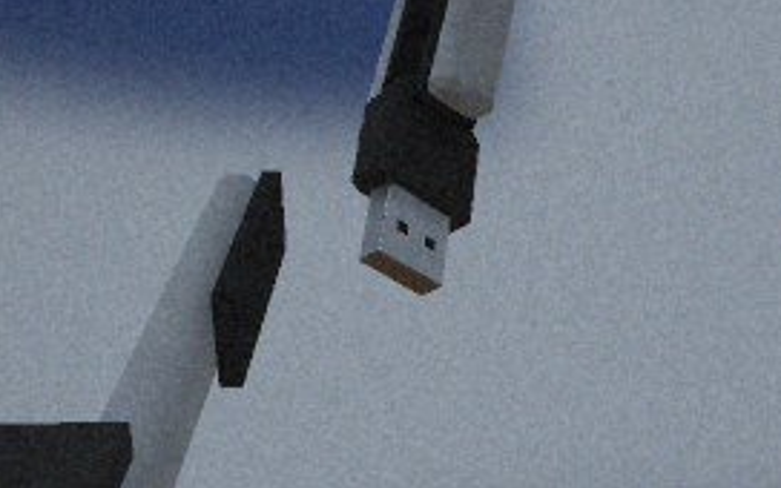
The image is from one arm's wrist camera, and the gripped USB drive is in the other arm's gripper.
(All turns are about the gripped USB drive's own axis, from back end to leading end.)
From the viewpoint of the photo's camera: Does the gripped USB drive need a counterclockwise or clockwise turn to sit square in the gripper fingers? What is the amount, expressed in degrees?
counterclockwise, 7°
